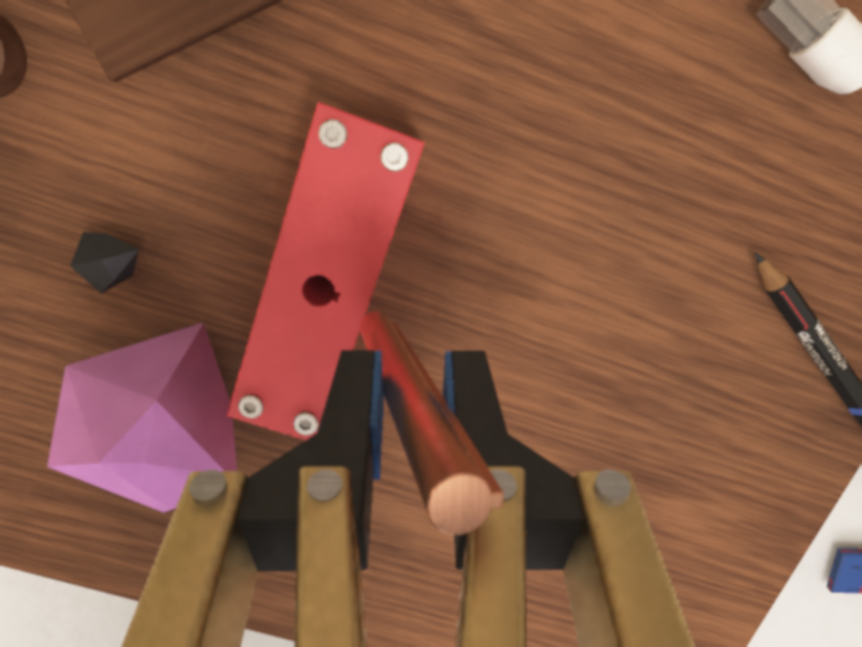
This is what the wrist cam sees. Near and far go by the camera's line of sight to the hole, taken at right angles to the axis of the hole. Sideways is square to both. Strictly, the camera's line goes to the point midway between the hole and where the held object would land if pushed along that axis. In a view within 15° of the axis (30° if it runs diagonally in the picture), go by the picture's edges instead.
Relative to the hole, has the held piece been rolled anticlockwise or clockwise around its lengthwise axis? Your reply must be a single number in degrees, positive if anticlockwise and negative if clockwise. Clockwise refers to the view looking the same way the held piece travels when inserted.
+19
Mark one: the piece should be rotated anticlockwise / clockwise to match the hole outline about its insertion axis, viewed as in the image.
clockwise
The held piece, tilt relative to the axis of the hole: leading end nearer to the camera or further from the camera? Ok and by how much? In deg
7° further
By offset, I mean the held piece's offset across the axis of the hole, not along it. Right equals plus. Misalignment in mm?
16.1 mm
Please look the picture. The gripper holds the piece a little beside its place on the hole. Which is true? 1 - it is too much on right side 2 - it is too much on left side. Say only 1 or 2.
1
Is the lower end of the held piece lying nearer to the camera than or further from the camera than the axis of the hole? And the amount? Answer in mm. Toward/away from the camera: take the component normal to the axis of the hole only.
1.4 mm further
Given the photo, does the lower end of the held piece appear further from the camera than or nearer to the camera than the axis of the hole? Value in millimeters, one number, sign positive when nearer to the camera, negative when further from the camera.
-1.4
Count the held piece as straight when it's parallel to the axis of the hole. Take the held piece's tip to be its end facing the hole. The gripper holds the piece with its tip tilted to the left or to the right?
The tip is tilted to the left.
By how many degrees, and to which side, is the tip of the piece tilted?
8° to the left
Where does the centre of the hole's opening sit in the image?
(318, 290)
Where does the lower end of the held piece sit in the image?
(375, 326)
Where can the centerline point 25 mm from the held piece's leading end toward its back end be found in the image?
(388, 355)
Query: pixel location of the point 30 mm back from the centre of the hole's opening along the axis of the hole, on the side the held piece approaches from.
(294, 326)
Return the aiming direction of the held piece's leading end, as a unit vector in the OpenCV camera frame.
[-0.20, -0.23, 0.95]
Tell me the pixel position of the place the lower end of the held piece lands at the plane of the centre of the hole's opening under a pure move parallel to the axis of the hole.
(376, 320)
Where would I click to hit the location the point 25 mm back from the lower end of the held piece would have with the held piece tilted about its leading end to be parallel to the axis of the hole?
(367, 362)
